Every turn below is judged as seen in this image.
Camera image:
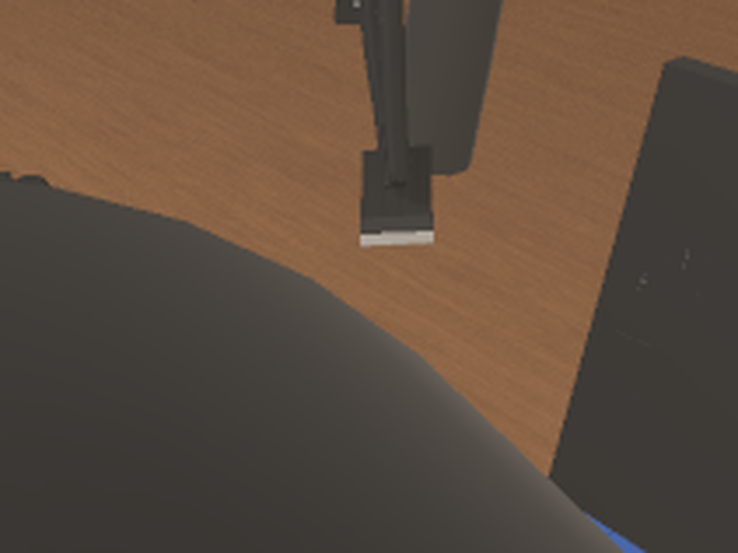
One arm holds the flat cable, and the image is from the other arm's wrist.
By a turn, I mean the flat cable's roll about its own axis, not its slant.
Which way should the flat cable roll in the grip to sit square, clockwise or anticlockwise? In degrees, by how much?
clockwise, 19.0 deg
